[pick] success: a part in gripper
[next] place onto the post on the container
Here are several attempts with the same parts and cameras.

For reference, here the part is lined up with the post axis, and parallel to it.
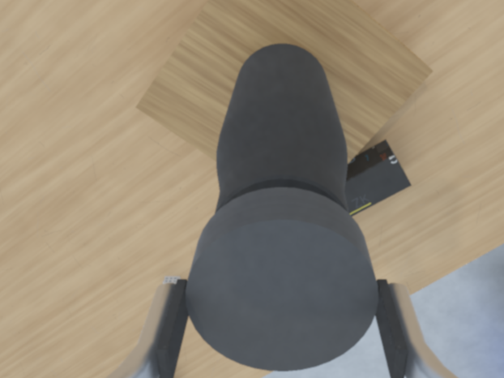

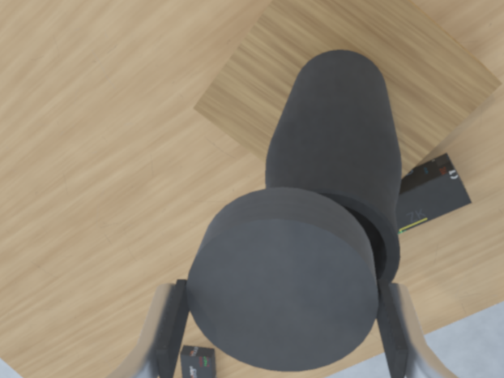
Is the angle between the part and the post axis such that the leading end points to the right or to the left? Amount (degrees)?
Left, 3°
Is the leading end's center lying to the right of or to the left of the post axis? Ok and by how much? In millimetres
Left, 9.0 mm
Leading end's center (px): (285, 262)

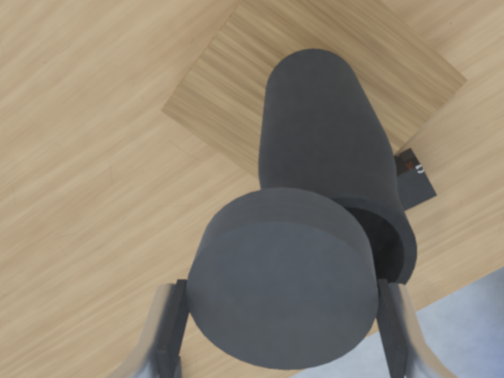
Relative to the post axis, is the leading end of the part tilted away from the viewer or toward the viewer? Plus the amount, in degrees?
Toward, 1°
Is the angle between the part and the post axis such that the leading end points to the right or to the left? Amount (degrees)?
Right, 4°
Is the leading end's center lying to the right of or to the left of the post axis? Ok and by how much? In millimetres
Left, 13.9 mm
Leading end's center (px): (284, 261)

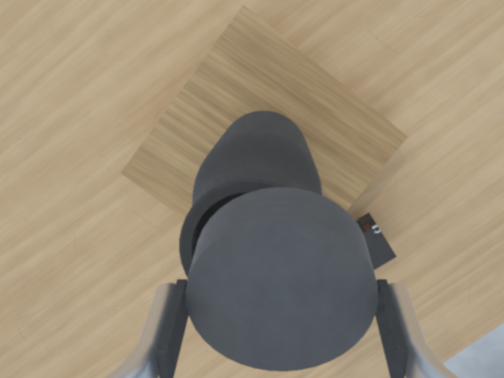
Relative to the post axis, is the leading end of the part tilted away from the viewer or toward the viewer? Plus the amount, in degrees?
Toward, 14°
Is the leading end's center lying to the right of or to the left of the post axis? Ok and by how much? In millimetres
Right, 7.9 mm
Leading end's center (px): (281, 262)

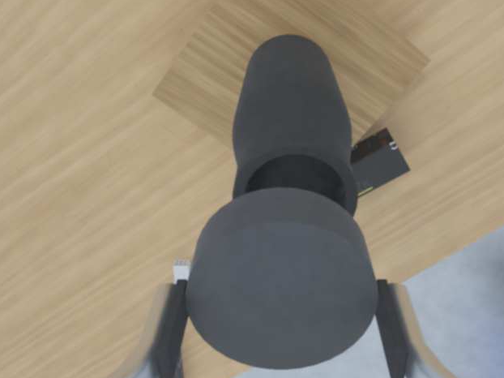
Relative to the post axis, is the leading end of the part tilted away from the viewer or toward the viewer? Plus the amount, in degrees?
Toward, 2°
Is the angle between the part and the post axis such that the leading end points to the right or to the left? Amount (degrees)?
Left, 1°
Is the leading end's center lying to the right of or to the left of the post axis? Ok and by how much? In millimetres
Left, 4.0 mm
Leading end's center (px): (281, 261)

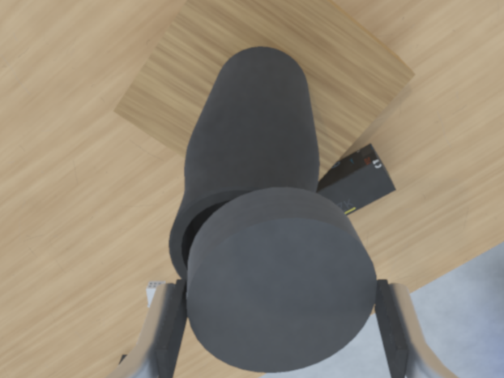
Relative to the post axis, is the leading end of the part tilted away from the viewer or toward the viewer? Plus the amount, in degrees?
Away, 2°
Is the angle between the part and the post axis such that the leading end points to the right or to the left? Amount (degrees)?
Left, 9°
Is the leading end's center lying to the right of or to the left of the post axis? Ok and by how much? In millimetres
Right, 8.4 mm
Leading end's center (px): (275, 263)

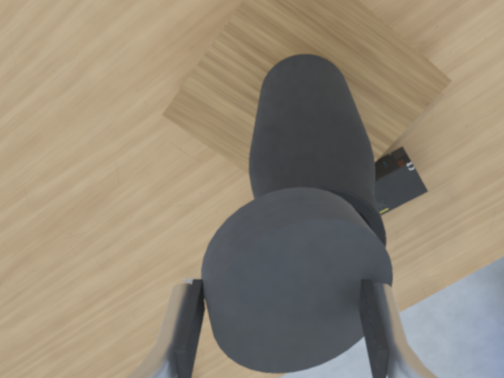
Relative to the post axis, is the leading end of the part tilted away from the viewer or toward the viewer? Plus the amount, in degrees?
Toward, 2°
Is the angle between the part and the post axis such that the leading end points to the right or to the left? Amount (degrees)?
Left, 17°
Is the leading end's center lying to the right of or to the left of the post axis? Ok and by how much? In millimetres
Left, 8.3 mm
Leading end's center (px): (287, 263)

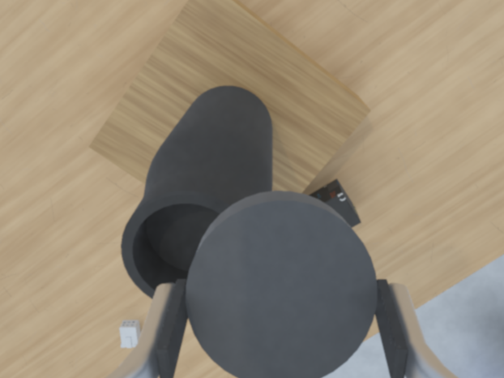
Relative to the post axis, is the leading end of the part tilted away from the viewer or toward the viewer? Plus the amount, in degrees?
Away, 13°
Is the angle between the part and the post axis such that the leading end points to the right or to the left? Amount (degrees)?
0°
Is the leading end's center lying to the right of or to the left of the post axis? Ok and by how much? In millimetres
Right, 23.7 mm
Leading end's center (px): (279, 274)
